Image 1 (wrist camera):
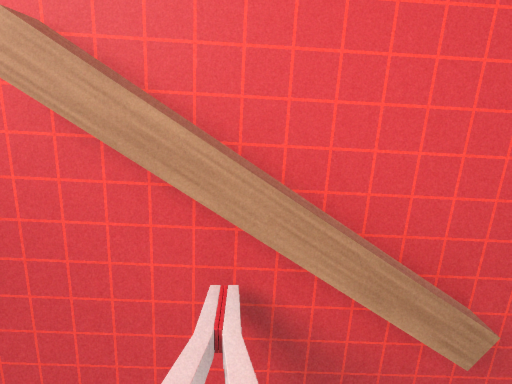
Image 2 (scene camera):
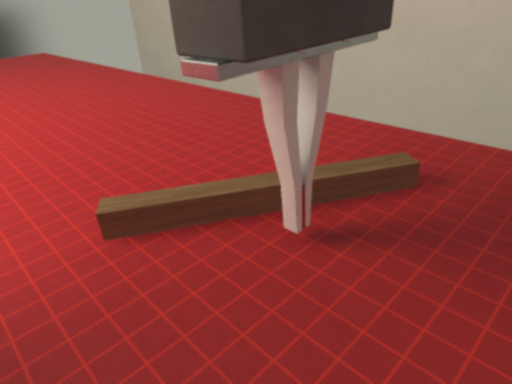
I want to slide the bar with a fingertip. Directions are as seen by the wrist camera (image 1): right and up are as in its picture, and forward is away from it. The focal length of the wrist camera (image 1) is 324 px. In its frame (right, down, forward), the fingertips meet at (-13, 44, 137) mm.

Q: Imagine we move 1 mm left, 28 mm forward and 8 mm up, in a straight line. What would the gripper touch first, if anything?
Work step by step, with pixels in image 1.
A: Path of the gripper's tip: (224, 295) to (228, 262)
Height above the table: 9 mm to -21 mm
After 9 mm, a finger hits the table at (228, 275).
Answer: The table
